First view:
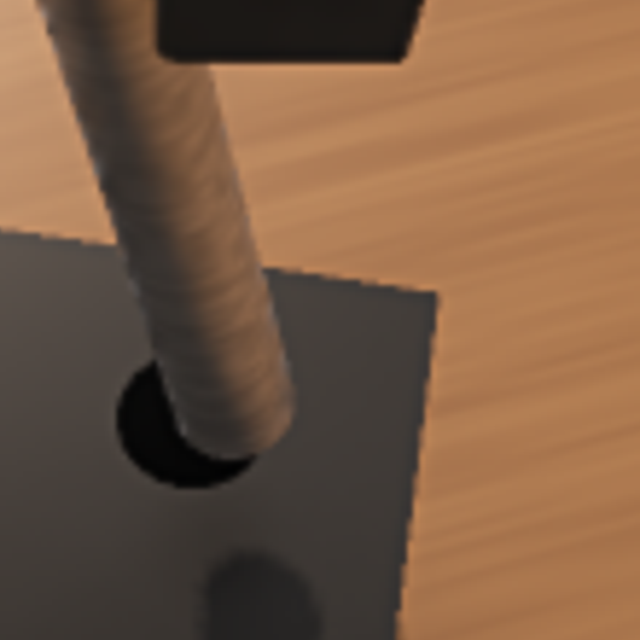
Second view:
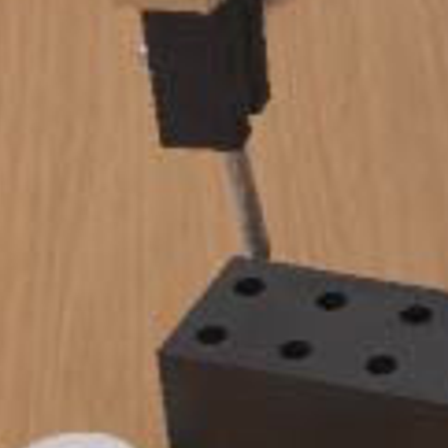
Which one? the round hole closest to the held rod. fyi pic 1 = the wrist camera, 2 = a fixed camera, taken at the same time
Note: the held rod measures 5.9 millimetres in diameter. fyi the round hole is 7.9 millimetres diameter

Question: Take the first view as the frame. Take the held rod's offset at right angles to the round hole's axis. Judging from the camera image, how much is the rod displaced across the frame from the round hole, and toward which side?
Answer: 2.2 mm toward the right

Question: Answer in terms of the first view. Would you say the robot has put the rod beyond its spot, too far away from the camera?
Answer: No

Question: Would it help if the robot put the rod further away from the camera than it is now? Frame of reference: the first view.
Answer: Yes

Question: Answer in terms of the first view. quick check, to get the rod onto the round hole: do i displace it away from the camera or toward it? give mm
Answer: away from the camera, 2.7 mm

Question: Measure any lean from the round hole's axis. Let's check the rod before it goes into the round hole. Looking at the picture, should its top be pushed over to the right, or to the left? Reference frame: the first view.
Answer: Right

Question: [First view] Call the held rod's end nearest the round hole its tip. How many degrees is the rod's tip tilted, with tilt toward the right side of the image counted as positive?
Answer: 11°
